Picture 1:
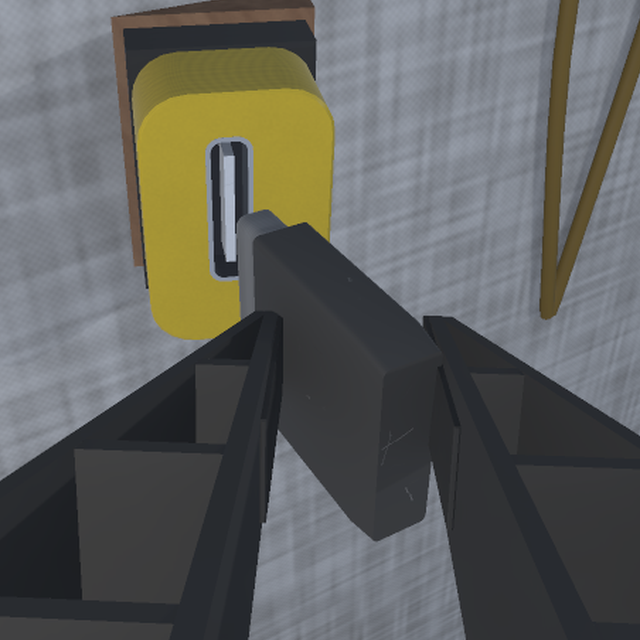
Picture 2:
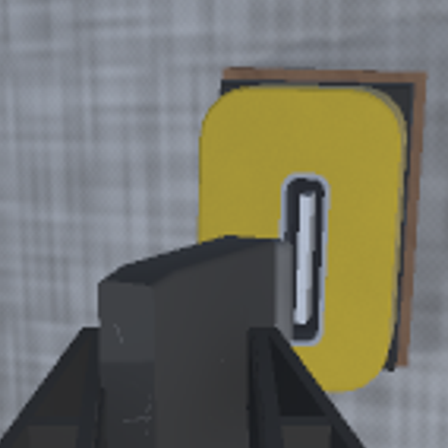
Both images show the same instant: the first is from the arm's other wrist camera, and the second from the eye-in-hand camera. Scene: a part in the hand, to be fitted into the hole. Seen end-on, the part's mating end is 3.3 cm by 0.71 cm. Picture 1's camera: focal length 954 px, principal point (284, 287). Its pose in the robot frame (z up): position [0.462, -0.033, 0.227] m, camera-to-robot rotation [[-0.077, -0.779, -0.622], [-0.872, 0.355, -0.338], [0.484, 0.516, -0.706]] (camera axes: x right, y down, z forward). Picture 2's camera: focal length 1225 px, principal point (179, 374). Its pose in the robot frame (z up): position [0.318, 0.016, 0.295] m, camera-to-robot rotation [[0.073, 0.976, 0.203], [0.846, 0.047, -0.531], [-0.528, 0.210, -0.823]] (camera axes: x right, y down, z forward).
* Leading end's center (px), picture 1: (256, 291)
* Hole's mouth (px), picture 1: (230, 212)
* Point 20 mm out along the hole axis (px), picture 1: (243, 264)
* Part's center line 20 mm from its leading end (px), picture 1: (312, 351)
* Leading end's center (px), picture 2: (274, 330)
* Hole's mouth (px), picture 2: (302, 261)
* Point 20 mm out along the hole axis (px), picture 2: (288, 278)
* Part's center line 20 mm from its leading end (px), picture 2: (217, 355)
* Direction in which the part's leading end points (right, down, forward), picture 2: [0.53, -0.24, 0.82]
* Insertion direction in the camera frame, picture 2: [0.23, -0.25, 0.94]
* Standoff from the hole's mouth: 37.9 mm
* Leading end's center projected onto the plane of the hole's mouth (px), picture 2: (301, 291)
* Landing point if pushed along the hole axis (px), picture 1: (229, 187)
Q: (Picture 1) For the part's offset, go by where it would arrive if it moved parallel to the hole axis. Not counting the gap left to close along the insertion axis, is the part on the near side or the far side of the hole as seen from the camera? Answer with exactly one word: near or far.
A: near
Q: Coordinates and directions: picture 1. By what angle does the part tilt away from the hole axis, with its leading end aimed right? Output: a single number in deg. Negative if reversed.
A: -18.7
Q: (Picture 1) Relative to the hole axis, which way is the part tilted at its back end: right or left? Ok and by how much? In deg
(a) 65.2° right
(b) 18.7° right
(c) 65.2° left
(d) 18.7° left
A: b
